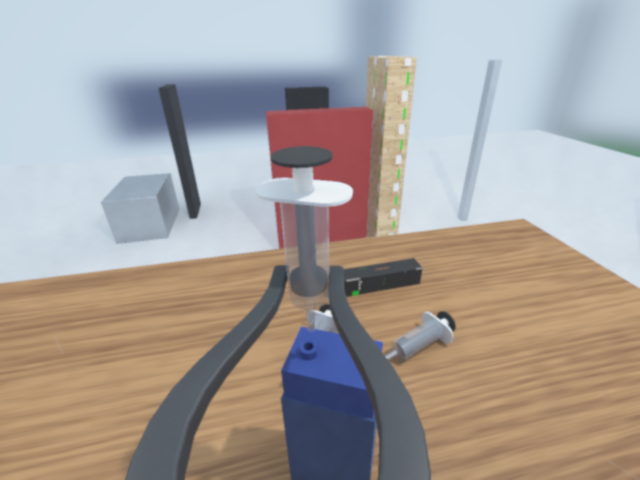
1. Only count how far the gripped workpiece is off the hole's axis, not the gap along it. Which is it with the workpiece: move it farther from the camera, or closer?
Move it farther from the camera, 3.3 mm.
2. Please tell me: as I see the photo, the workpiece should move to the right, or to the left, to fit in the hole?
To the left
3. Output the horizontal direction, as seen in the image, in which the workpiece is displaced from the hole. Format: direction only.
right
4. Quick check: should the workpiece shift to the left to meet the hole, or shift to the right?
It should shift to the left.
